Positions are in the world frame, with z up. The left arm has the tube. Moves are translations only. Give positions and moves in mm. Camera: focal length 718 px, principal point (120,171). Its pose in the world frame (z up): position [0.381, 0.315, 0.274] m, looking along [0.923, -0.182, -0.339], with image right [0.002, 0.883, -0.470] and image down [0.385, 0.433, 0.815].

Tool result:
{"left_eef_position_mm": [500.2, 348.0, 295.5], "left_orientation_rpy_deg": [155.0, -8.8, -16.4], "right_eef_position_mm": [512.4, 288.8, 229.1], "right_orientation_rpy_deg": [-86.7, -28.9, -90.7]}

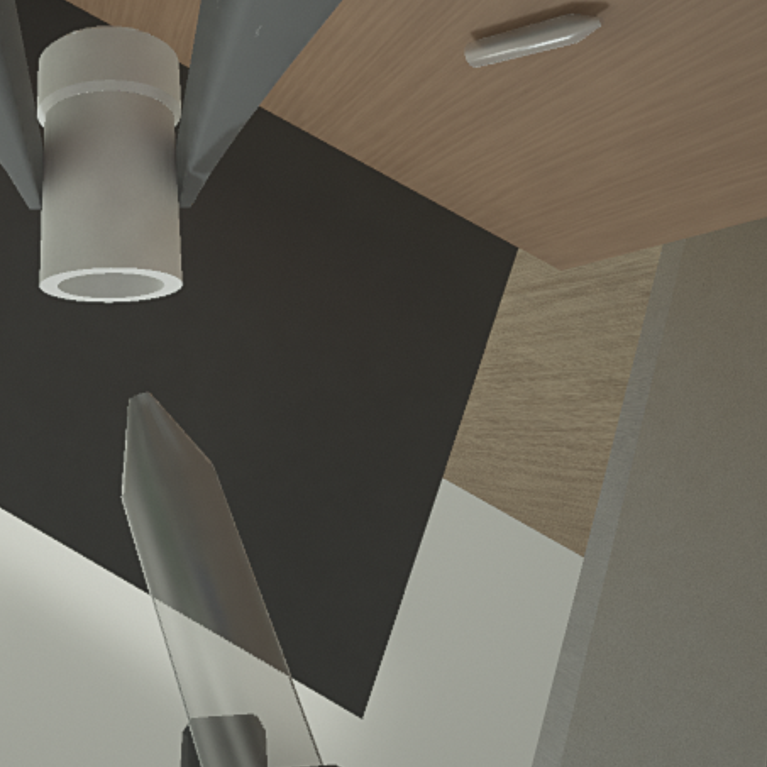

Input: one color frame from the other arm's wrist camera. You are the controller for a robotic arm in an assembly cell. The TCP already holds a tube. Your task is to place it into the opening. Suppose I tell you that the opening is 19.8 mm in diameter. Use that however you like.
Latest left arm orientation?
[155.0, -8.8, -16.4]

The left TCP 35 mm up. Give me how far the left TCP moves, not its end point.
[0.0, 0.0, 35.0]
